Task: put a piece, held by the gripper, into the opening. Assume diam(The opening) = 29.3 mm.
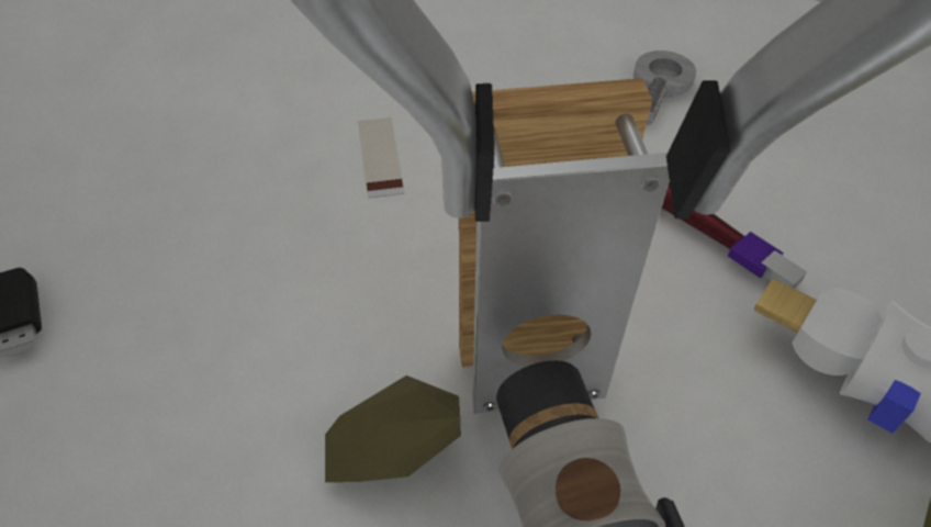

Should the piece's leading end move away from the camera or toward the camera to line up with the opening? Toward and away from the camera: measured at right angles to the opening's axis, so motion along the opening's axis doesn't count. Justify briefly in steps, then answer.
Leading end at [537, 384], opening at [546, 341]
Gap along the axis ≈ 12.6 mm
Pushed straight in, it lands at [529, 351]
Its miss has a component of 5.7 px away from the camera
Scale that way ≈ 1.65 px/mm
Offset = 5.7 / 1.65 = 3.5 mm
Final answer: toward
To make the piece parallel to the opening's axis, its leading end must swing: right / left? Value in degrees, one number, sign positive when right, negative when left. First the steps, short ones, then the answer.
Leading end at [537, 384]
30 mm back along its center line: [568, 471]
If it were straight, that would be at [557, 473]
The difference has a component of 11.9 px right
At about 3.43 px/mm, that's 11.9 / 3.43 = 3.5 mm
Its tail end leans asin(3.5 / 30) = 7° that way, so its leading end points left
Final answer: 7
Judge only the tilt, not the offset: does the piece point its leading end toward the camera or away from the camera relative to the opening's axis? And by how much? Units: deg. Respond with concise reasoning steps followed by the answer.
If it were straight, the piece would be seen about 61° from end-on
It's seen about 62° from end-on
Its tail end leans 62 - 61 = 1° away from the camera, so its leading end points toward the camera
Final answer: 1 degree toward
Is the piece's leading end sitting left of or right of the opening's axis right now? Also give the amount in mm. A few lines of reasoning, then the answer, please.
Leading end at [537, 384], opening at [546, 341]
Gap along the axis ≈ 12.6 mm
Pushed straight in, it lands at [529, 351]
Its miss has a component of 18.5 px left
Scale that way ≈ 3.08 px/mm
Offset = 18.5 / 3.08 = 6.0 mm
Final answer: 6.0 mm left
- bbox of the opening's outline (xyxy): [502, 314, 591, 366]
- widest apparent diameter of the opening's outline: 91 px
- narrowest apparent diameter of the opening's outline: 49 px
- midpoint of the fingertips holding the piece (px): [590, 524]
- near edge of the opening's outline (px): [541, 316]
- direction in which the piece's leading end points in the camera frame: [-0.25, -0.75, 0.62]
